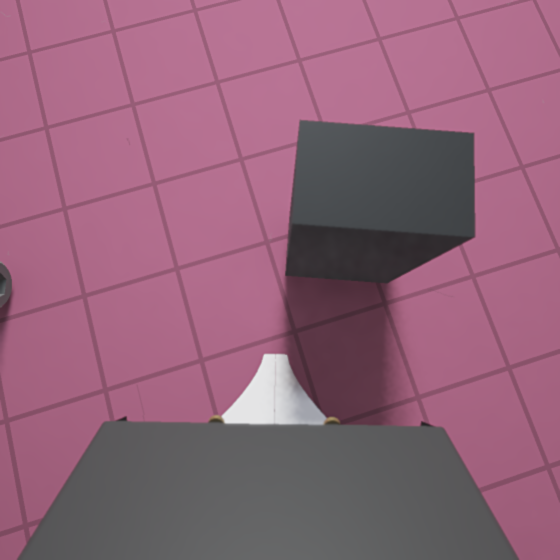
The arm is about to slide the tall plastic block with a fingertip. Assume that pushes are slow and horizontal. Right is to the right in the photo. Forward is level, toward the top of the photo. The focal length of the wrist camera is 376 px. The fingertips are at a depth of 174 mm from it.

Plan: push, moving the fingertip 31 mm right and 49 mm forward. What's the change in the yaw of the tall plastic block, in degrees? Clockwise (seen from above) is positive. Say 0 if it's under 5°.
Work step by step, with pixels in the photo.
The push goes from [275, 357] to [339, 255].
In the photo, it goes mostly up.
The center of mass is at [354, 222]. Projected to the push's height, it's at [341, 243].
The push's line passes through the center of mass.
Pushing up, through the center of mass, slides it with almost no turn.
Answer: 0
